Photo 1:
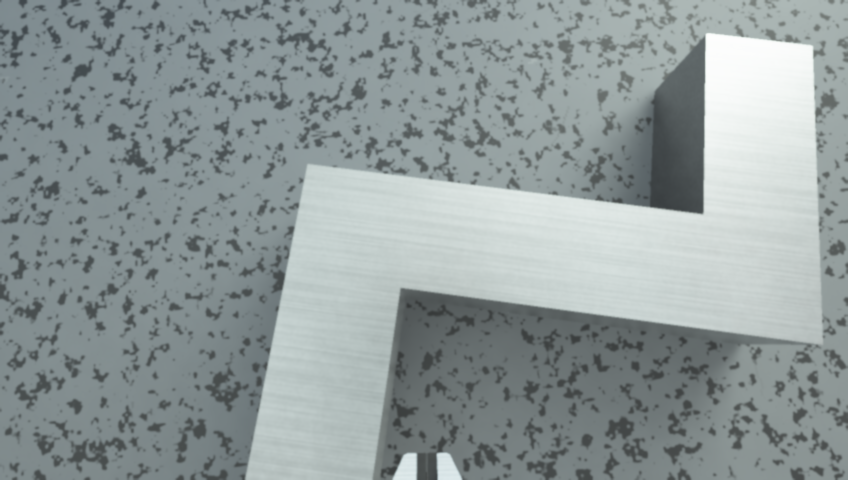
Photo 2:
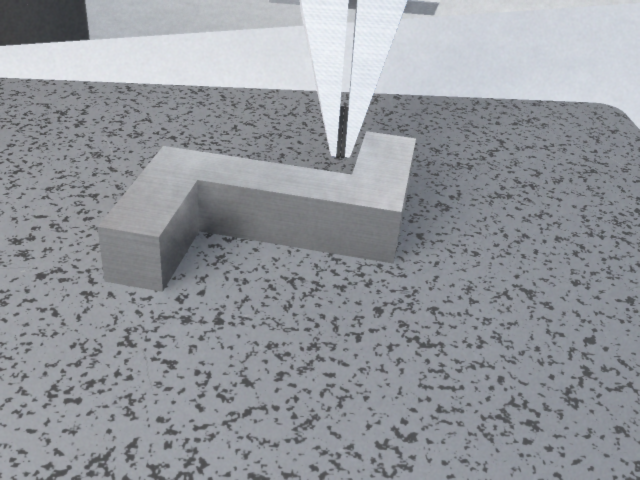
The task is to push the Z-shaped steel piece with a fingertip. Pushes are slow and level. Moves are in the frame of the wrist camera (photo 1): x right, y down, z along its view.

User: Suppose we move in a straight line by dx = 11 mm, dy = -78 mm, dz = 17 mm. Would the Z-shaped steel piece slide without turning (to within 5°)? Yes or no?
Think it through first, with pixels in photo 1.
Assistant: The push goes from [426, 461] to [464, 158].
In photo 1, it goes mostly up.
The center of mass is at [539, 260].
The push's line passes left of the center of mass.
Pushing up, left of the center of mass, turns it clockwise.
Answer: No
